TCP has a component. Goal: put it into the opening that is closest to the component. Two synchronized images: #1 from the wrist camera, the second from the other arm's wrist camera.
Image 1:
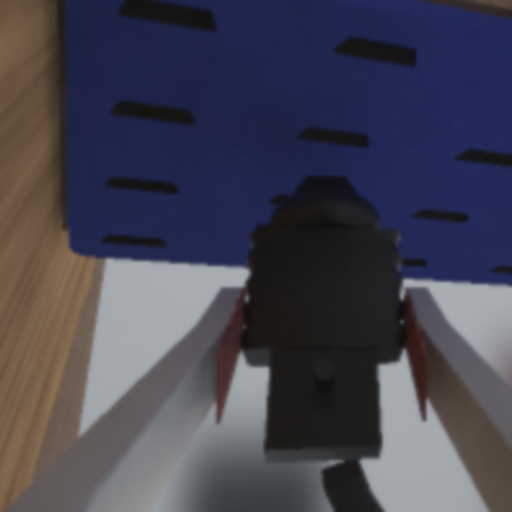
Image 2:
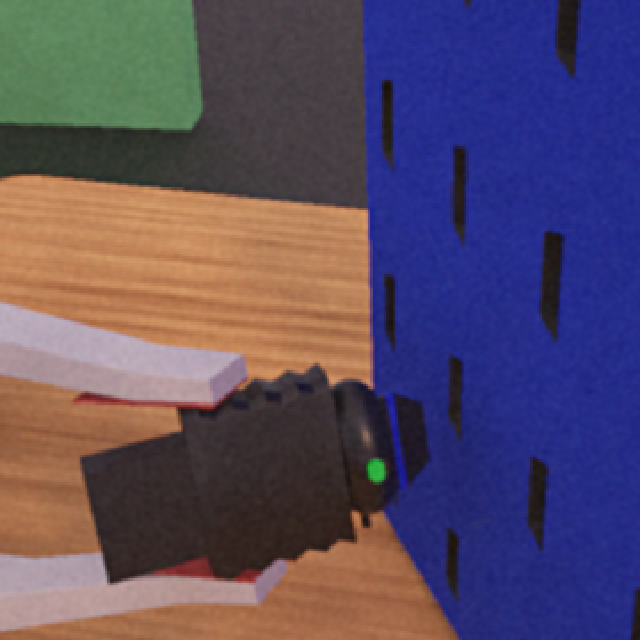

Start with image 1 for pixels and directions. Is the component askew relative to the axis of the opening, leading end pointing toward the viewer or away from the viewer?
away

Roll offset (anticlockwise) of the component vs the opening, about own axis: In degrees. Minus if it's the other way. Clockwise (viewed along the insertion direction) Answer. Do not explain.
+15

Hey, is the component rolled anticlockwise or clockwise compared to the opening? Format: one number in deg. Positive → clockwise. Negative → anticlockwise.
-15

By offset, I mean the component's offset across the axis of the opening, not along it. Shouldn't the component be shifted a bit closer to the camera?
Yes

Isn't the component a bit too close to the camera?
No

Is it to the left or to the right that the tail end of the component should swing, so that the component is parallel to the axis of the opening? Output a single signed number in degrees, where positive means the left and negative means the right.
-2

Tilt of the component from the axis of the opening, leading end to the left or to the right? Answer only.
right
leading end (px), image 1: [325, 179]
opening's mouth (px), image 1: [335, 137]
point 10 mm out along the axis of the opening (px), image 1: [336, 165]
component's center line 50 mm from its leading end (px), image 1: [324, 352]
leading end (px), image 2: [423, 428]
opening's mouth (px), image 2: [455, 394]
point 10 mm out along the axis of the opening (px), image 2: [415, 405]
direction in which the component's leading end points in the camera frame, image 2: [0.92, -0.21, 0.32]
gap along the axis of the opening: 11.0 mm
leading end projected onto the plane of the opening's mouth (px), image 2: [467, 416]
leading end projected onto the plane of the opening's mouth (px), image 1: [324, 148]

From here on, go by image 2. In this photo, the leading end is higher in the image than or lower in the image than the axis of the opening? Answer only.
lower

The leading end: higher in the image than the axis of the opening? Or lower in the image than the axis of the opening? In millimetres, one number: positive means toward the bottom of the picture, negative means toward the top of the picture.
+5.4
